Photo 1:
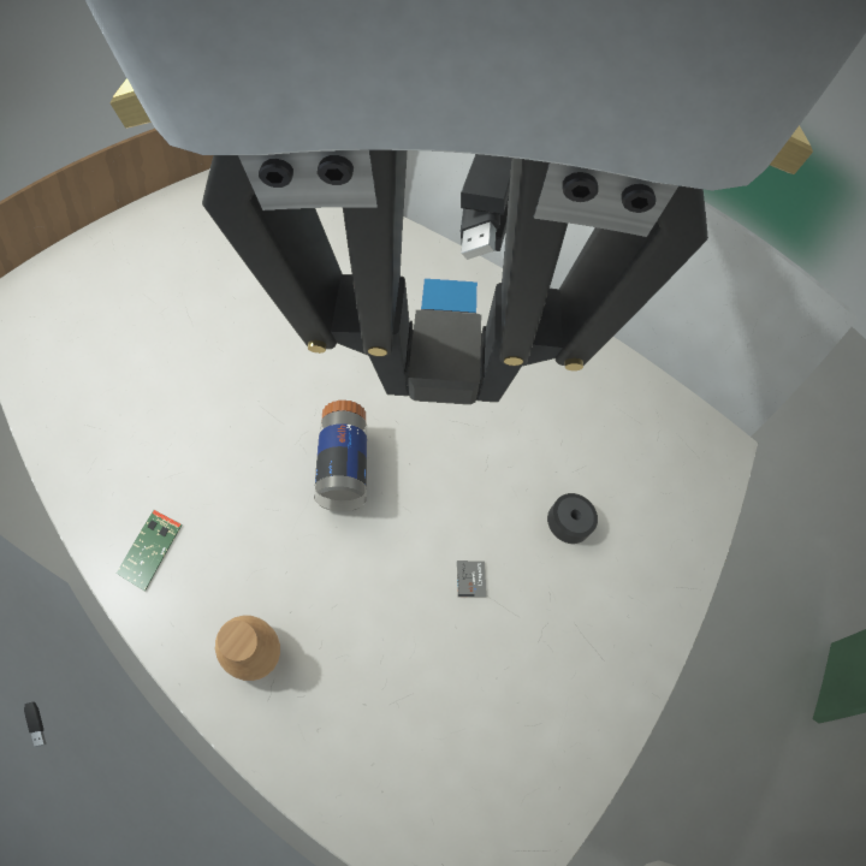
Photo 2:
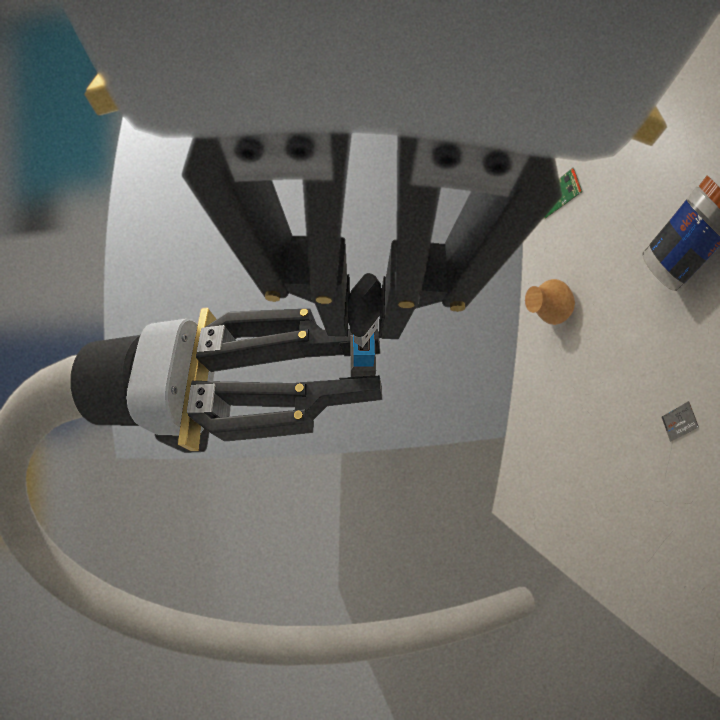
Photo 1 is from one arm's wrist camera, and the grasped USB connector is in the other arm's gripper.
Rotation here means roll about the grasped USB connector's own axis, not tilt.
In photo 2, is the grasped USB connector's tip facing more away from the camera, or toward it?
Away
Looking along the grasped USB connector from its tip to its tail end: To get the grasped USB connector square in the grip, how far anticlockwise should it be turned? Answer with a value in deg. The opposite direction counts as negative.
-32
